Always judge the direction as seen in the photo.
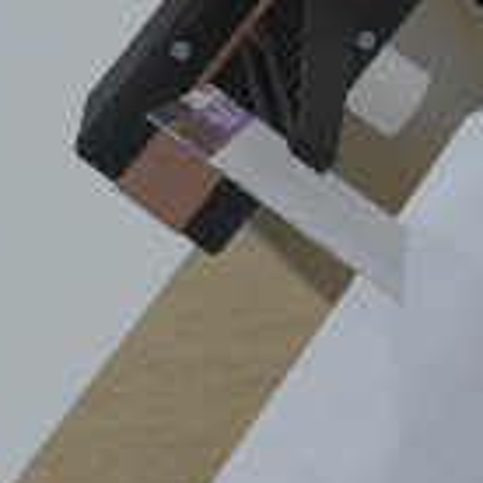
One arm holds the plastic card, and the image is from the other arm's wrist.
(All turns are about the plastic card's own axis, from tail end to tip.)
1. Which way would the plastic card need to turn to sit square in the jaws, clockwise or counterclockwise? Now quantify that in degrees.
3 degrees clockwise
